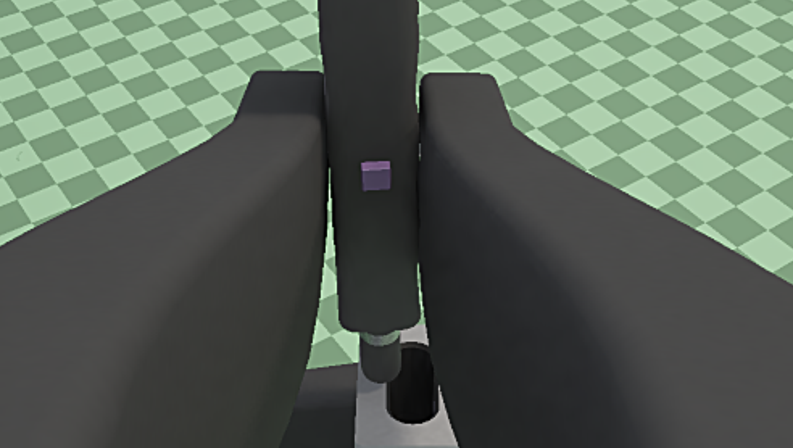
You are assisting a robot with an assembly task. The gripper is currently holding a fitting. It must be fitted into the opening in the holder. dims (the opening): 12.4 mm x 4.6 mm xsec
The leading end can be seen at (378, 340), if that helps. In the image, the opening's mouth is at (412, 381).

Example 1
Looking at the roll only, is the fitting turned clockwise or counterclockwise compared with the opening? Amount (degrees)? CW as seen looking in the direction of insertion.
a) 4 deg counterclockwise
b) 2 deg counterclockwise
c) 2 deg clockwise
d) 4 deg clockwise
a
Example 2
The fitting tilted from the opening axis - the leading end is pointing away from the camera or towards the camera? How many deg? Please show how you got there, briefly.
Leading end at (378, 340)
30 mm back along its center line: (370, 123)
If it were straight, that would be at (377, 88)
The difference has a component of 29.3 px towards the camera
At about 4.83 px/mm, that's 29.3 / 4.83 = 6.1 mm
Its back end leans asin(6.1 / 30) = 12° that way, so its leading end points away from the camera
Answer: 12 deg away
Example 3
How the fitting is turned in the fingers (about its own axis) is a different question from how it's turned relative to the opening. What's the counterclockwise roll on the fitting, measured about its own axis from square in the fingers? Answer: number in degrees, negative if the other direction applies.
4
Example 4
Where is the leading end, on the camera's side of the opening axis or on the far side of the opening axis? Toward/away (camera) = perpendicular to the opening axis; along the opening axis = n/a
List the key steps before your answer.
Leading end at (378, 340), opening at (412, 381)
Gap along the axis ≈ 2.4 mm
Pushed straight in, it lands at (378, 358)
Its miss has a component of 22.1 px away from the camera
Scale that way ≈ 6.07 px/mm
Offset = 22.1 / 6.07 = 3.6 mm
Answer: Far side
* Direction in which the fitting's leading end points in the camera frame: [0.02, 0.78, 0.63]
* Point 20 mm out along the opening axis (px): (413, 219)
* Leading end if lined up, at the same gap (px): (412, 362)
